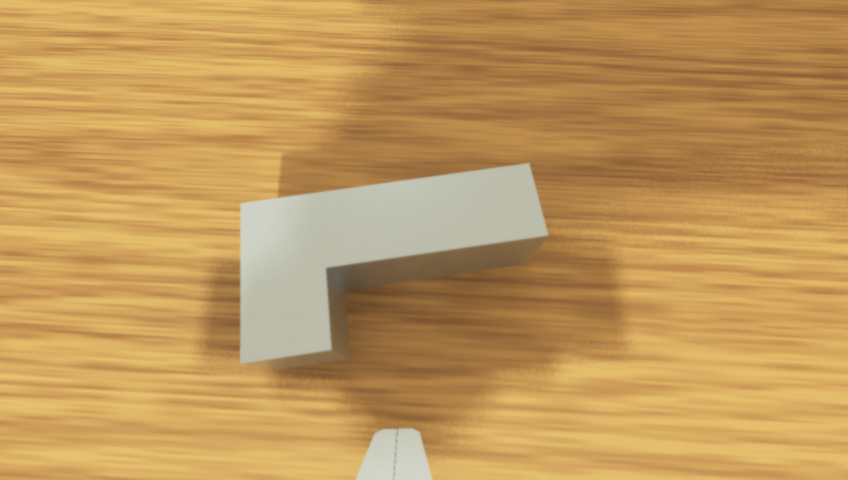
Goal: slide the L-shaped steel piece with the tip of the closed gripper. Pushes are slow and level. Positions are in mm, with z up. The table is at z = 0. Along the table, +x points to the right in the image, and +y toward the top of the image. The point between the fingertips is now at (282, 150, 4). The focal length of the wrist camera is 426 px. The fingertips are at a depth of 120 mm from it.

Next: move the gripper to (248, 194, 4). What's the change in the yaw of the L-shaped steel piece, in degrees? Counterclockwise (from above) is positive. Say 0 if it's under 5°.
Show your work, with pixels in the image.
The push goes from (397, 433) to (296, 282).
In the image, it goes mostly up.
The center of mass is at (376, 252). Projected to the push's height, it's at (380, 261).
The push's line passes left of the center of mass.
Pushing up, left of the center of mass, turns it clockwise.
Answer: -32

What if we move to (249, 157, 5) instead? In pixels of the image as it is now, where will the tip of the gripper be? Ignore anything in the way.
(285, 406)

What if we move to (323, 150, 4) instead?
(545, 433)

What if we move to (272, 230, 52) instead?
(351, 86)
